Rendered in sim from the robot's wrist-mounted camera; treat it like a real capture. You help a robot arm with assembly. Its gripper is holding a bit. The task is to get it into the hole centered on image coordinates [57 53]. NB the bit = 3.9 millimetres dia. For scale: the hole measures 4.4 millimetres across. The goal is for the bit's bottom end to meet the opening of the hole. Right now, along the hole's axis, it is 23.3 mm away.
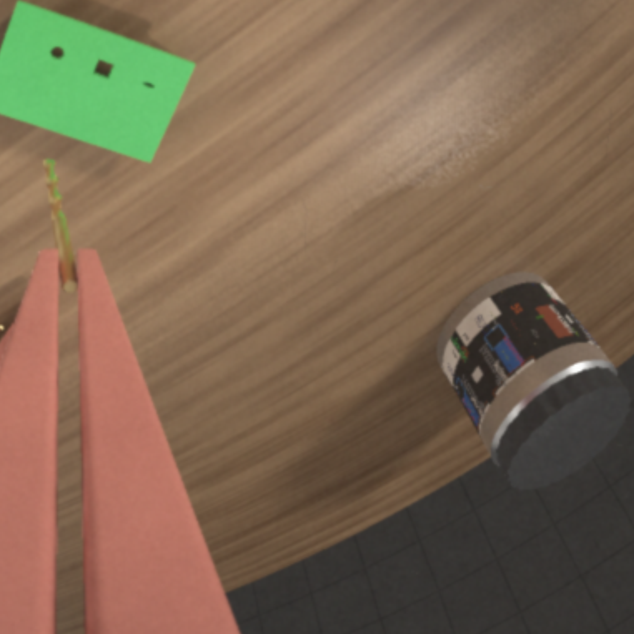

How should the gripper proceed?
Swing the bit's rear end 5.7° left, pivoting on its leading end. Move the bit 1.1 mm right and 25.3 mm to the near side. Then guide it straight in.
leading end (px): [49, 161]
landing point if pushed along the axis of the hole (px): [50, 128]
